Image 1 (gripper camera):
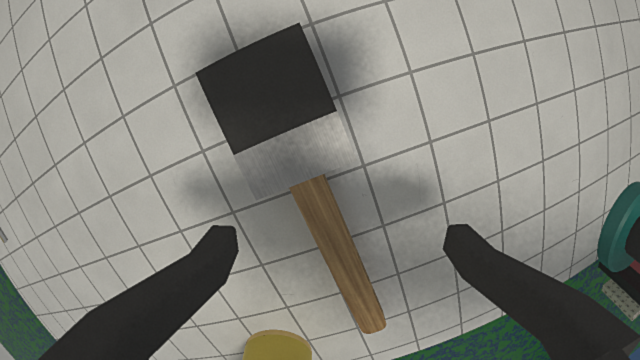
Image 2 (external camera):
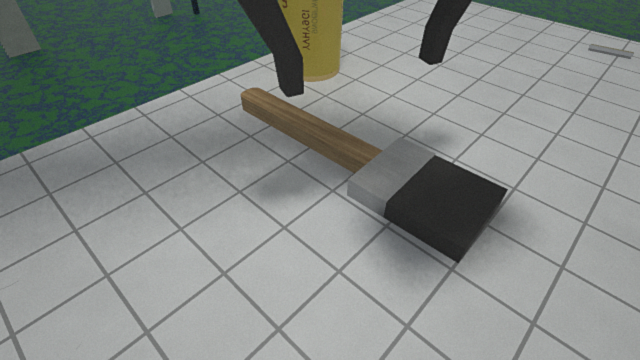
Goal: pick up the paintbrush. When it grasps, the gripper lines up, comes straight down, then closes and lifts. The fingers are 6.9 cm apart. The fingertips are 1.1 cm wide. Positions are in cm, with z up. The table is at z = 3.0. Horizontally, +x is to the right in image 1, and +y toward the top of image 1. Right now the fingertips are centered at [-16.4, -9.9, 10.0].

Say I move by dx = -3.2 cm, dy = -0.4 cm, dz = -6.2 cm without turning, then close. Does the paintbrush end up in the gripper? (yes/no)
yes
